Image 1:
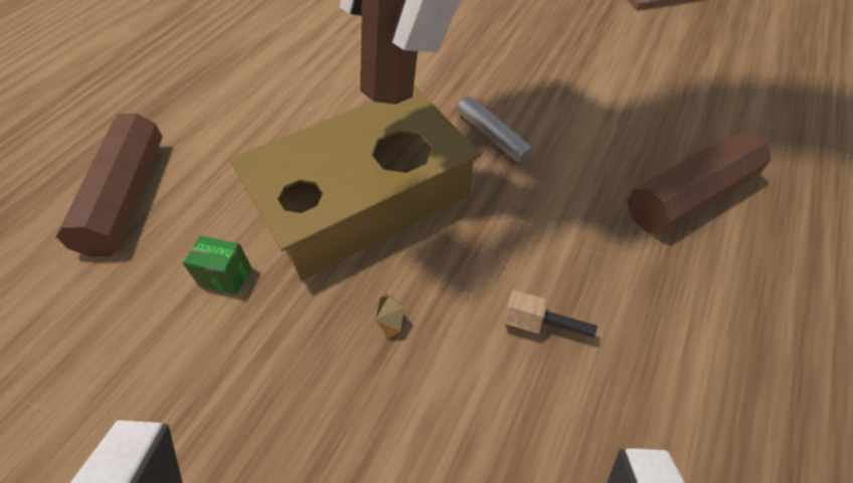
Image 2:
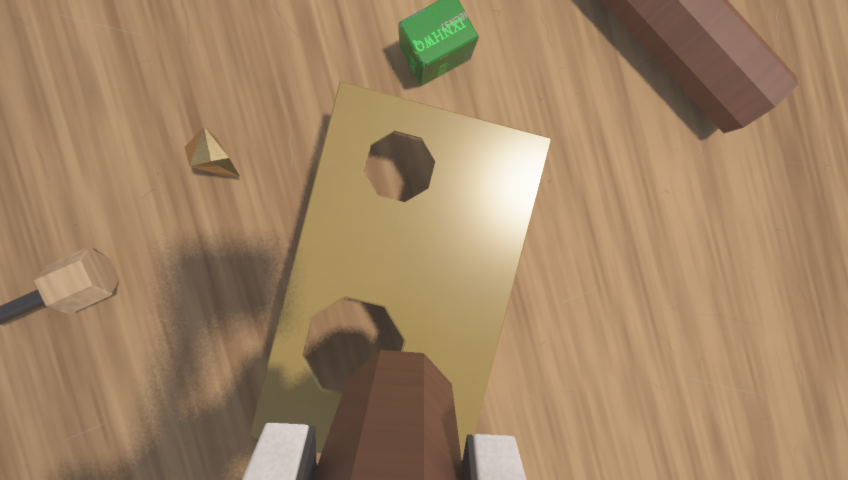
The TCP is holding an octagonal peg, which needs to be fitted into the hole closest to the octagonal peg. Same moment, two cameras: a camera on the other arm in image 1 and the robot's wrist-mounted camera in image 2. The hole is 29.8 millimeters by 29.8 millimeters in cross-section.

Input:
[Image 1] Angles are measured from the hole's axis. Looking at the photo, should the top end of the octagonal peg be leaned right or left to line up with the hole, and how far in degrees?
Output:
Left, 7°
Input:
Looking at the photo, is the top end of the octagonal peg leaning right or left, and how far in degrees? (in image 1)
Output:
Right, 7°
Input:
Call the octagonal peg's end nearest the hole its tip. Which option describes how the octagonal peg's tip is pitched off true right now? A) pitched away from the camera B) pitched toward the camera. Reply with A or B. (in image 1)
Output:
B
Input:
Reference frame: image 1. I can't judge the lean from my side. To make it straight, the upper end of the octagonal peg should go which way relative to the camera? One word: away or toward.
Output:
toward
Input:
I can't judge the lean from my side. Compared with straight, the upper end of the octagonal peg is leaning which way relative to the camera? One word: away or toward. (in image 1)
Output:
away
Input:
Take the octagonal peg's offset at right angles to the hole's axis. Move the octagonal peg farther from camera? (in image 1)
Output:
No
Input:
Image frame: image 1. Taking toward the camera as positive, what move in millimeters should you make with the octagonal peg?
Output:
15.1 mm
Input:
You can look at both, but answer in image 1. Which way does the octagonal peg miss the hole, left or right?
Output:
left
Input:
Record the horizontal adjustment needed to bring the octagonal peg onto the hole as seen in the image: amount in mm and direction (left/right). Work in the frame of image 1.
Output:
5.3 mm right
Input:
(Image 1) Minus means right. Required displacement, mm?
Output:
-5.3 mm
